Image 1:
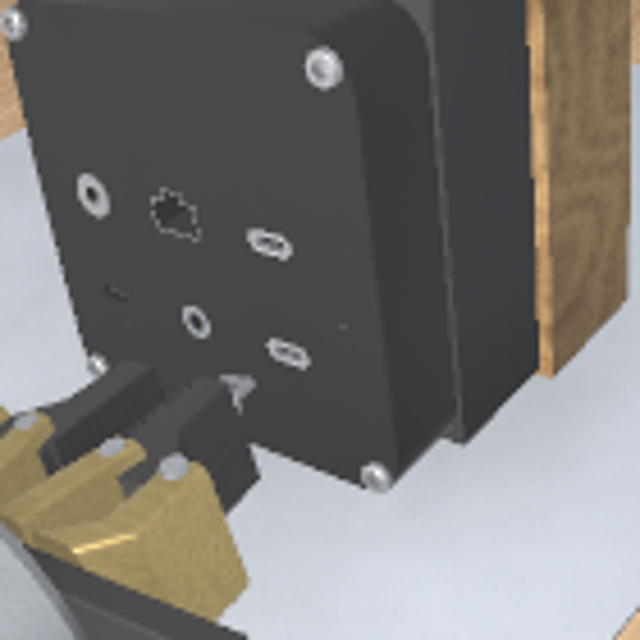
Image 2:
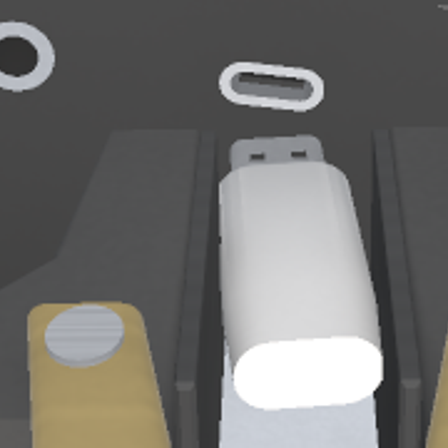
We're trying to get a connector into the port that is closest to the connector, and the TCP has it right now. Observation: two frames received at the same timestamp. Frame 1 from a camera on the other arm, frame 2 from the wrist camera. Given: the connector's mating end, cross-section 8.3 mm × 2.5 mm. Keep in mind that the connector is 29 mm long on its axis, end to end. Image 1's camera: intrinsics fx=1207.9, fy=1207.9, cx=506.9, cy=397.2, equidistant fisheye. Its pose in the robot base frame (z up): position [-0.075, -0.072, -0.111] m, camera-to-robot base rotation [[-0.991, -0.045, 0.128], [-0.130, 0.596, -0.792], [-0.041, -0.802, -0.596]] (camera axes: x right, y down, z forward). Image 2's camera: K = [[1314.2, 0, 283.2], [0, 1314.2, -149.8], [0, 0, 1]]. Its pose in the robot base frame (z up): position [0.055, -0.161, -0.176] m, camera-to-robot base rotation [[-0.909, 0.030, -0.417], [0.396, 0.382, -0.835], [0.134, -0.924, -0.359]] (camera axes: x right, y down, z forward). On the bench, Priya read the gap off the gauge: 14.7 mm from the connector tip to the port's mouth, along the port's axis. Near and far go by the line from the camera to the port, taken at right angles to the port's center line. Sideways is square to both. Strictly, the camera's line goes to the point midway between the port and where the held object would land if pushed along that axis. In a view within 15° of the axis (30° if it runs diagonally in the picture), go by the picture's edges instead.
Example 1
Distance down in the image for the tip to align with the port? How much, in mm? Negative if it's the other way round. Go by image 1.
2
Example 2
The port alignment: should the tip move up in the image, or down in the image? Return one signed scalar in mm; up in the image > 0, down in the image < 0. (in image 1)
-2
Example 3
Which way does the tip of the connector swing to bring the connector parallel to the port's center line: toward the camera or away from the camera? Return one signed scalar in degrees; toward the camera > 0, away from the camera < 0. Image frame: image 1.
5
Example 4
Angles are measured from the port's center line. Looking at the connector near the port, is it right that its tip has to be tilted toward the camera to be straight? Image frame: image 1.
Yes
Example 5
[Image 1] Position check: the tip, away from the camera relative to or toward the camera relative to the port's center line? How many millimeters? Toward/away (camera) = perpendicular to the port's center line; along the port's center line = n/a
toward, 2 mm
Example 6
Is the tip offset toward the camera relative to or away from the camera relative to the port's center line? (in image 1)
toward
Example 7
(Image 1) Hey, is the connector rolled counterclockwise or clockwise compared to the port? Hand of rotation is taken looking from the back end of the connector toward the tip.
counterclockwise
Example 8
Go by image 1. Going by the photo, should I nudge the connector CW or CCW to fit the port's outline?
Nudge it 8° CW.
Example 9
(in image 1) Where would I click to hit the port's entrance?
(288, 353)
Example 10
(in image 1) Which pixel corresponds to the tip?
(239, 380)
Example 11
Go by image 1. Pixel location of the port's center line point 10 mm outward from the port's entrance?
(256, 378)
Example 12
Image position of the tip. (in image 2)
(275, 148)
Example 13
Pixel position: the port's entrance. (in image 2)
(271, 86)
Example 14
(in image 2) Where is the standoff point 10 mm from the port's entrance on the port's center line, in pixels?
(271, 142)
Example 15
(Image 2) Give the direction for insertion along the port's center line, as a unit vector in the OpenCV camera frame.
[0.00, -0.36, 0.93]
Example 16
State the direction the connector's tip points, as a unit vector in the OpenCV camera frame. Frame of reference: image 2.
[-0.09, -0.33, 0.94]
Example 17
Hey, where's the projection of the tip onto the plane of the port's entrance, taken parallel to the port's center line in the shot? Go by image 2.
(276, 64)
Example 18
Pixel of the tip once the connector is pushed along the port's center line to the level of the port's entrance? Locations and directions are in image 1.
(286, 342)
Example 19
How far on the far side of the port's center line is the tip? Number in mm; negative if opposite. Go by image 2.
-3
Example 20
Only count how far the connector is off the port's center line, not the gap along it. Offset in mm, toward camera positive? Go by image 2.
3 mm
